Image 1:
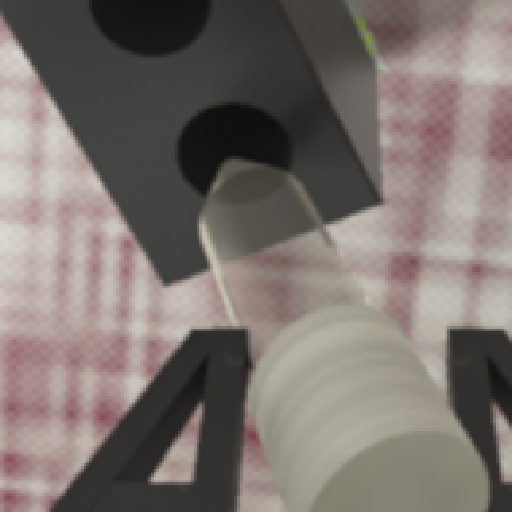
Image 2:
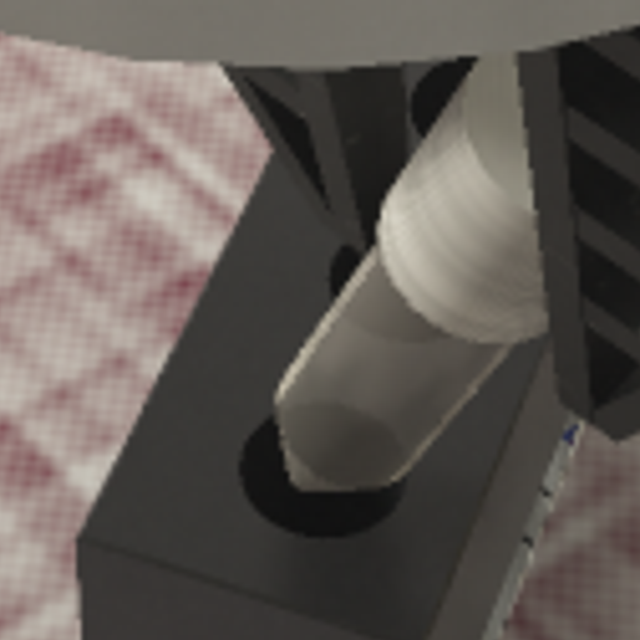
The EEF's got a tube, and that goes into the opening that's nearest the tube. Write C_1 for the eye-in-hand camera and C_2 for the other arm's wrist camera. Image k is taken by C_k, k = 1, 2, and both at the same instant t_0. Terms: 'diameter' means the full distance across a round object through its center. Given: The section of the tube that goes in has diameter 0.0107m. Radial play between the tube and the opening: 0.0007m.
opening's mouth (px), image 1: (234, 154)
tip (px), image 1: (232, 171)
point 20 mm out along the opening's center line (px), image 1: (211, 280)
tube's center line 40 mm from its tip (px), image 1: (360, 438)
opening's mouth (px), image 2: (323, 469)
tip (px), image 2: (306, 475)
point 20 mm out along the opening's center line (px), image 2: (336, 289)
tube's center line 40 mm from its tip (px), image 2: (520, 194)
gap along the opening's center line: 1 mm
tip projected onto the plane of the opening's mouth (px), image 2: (306, 479)
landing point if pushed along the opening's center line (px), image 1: (233, 167)
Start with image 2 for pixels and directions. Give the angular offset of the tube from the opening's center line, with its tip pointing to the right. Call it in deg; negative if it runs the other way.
-17
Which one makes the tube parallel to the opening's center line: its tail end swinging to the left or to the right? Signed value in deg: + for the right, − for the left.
-17
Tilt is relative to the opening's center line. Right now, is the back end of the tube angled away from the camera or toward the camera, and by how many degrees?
Toward the camera, 10 degrees
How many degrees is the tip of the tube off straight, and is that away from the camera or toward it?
10°, away from the camera
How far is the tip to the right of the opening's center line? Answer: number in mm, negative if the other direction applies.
-1
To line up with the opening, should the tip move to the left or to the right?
right
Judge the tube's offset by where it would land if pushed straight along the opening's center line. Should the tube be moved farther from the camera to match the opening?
Yes
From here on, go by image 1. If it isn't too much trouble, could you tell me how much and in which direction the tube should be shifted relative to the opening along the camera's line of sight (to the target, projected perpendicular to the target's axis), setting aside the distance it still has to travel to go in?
2 mm toward the camera
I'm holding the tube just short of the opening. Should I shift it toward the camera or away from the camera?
I should shift it toward the camera.
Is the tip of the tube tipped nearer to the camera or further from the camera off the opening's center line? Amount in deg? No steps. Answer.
further, 8 degrees
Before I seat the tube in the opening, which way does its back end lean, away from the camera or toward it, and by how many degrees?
Toward the camera, by 8 degrees.
